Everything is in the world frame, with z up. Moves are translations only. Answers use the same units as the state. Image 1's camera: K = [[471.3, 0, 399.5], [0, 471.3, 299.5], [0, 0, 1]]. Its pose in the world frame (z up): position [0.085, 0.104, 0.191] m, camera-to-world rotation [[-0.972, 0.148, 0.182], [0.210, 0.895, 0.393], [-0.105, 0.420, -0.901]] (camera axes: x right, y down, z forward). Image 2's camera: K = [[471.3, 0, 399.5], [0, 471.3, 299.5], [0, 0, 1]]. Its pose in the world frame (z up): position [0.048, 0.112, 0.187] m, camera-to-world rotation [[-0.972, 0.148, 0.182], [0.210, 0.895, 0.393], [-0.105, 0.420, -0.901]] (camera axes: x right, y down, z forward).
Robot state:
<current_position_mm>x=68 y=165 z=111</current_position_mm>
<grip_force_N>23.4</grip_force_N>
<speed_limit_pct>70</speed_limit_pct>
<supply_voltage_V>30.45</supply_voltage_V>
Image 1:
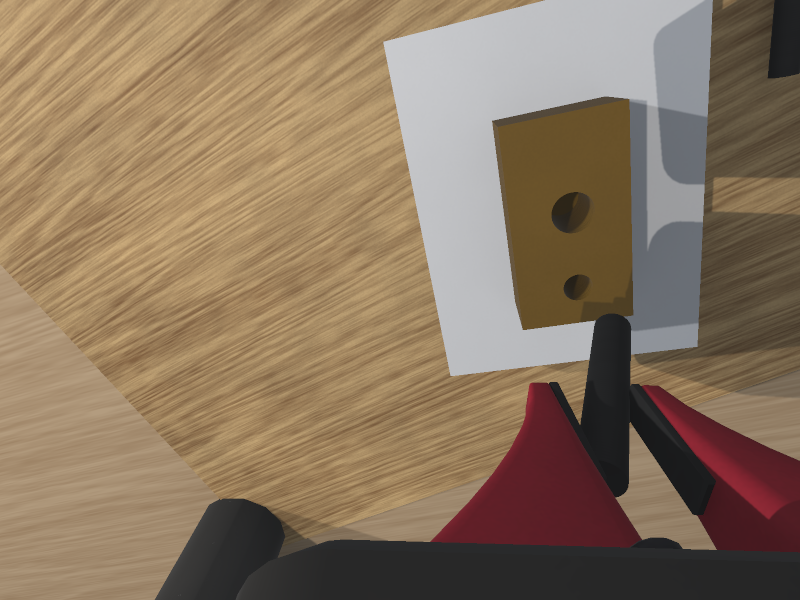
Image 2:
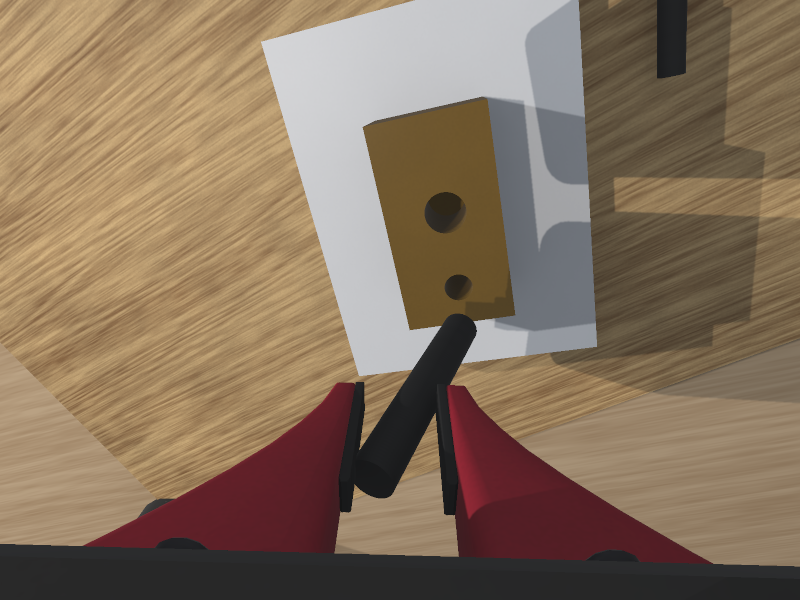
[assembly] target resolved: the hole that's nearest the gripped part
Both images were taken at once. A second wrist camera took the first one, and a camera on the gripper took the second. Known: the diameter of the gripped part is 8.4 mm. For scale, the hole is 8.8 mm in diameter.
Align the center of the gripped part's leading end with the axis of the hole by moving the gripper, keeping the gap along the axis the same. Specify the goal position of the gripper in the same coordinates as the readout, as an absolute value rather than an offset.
x=69 y=168 z=111
